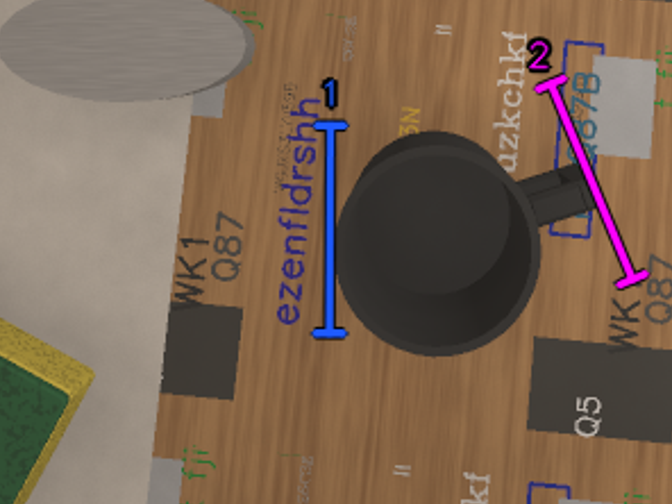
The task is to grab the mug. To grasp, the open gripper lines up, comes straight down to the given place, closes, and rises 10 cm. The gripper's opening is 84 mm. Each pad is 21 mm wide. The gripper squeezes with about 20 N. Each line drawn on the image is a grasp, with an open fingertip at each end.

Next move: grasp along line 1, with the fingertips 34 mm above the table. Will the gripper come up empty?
Yes
